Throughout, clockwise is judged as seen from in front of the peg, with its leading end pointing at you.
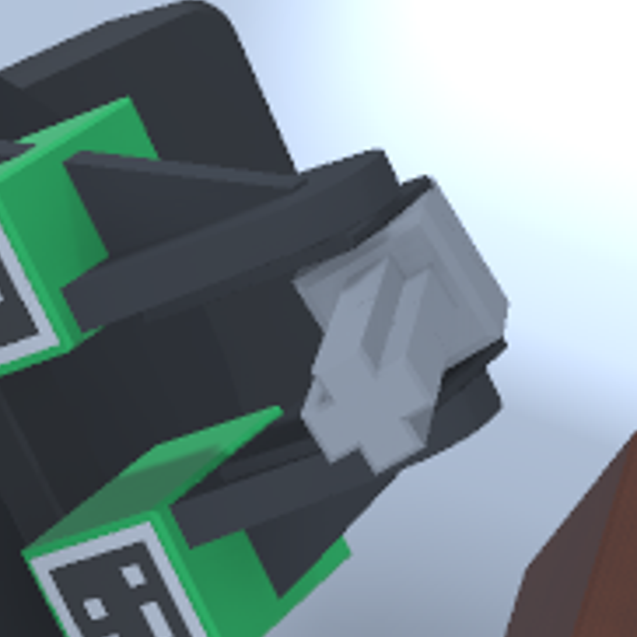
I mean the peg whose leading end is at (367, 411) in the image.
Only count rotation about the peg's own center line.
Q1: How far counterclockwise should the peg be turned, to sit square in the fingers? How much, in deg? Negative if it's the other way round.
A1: -6
